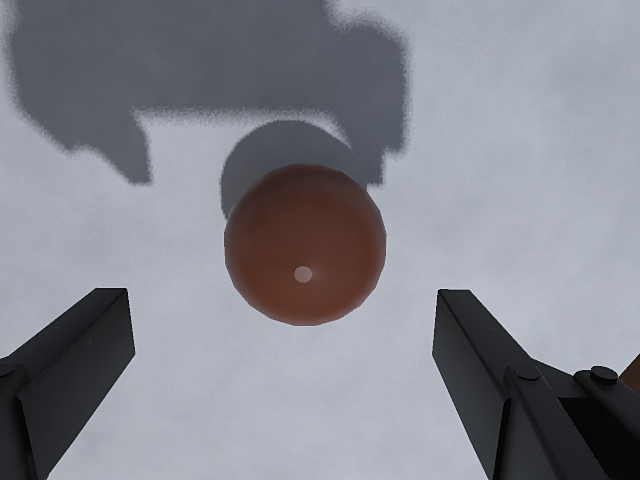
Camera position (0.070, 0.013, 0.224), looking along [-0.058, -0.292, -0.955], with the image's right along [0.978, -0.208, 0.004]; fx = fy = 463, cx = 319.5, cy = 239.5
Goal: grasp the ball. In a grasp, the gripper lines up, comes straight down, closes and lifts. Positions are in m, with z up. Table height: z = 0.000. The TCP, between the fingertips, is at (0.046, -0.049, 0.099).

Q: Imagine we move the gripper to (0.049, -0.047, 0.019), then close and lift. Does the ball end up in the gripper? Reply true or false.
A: true

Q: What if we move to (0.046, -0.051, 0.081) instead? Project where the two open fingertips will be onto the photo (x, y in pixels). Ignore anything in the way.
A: (153, 305) and (423, 306)

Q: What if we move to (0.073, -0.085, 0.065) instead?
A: (261, 351) and (494, 352)

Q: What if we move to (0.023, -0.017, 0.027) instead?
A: (119, 191) and (331, 192)

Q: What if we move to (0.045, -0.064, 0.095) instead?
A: (151, 360) and (436, 361)

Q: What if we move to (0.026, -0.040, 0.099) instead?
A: (58, 308) and (364, 309)

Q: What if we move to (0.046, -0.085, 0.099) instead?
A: (169, 423) and (450, 424)
